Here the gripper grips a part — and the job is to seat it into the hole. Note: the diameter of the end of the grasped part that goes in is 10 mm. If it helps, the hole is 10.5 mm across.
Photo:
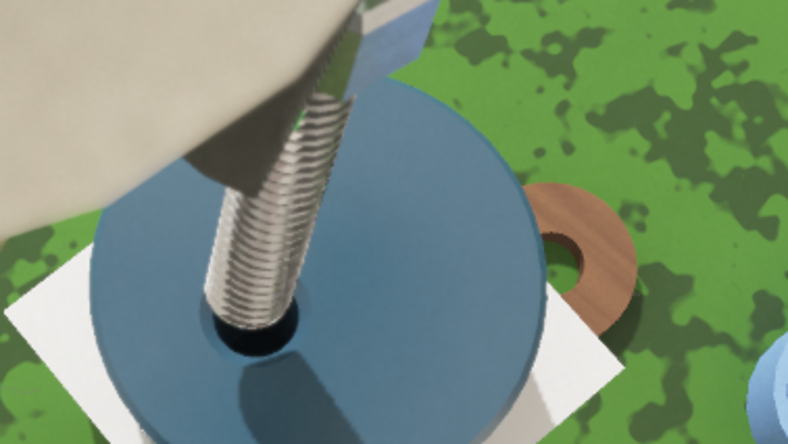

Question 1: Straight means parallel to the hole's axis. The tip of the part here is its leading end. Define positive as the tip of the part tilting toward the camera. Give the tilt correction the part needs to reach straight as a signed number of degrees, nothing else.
-16
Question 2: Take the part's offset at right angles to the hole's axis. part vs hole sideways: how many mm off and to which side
0.7 mm, left
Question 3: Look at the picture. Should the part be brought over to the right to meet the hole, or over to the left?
right
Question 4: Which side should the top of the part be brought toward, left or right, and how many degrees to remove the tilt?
Left, 12°
